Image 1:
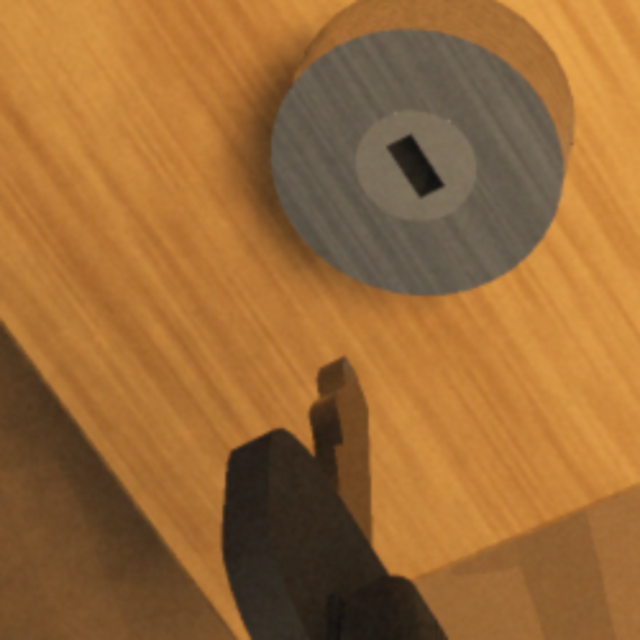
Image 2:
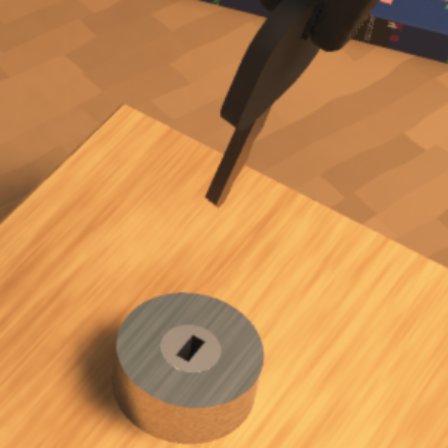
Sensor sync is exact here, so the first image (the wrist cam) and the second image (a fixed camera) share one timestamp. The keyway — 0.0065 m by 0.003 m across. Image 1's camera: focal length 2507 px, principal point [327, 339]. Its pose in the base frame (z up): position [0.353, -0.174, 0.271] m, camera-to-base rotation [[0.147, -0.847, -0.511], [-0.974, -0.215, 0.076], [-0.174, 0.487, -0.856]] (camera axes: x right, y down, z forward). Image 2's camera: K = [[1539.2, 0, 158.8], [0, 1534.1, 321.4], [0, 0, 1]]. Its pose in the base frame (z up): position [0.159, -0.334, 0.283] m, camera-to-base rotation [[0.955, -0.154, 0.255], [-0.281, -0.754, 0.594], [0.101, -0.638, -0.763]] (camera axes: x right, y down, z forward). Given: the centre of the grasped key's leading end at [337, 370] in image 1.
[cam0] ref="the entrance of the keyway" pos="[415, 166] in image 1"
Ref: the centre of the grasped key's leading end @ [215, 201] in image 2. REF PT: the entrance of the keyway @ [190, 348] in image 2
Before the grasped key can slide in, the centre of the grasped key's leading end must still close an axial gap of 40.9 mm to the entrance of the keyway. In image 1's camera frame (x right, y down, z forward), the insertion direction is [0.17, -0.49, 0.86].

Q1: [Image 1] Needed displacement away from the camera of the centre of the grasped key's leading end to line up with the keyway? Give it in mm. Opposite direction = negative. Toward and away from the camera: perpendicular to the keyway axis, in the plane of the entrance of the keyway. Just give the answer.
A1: 0
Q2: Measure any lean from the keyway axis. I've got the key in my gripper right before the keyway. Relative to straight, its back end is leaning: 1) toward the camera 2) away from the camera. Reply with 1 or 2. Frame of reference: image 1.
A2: 1
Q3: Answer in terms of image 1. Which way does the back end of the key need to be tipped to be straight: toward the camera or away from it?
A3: The back end needs to be tipped away from the camera.
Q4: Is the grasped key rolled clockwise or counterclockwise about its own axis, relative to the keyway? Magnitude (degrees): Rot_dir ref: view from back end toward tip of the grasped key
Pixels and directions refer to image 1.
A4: clockwise, 3°
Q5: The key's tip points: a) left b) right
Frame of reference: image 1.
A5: a
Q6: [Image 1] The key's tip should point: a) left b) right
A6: b
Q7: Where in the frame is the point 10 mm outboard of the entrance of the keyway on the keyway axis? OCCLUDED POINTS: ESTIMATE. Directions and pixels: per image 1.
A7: [400, 210]
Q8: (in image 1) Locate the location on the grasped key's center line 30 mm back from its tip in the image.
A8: [338, 545]
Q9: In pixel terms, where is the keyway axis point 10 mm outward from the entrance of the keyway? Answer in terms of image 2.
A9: [196, 316]
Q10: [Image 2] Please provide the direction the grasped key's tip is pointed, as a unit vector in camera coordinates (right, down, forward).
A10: [-0.24, 0.52, 0.82]
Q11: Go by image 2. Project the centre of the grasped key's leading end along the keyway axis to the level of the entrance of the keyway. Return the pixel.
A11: [188, 345]
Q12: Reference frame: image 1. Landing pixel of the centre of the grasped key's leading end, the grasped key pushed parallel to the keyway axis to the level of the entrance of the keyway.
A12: [407, 165]
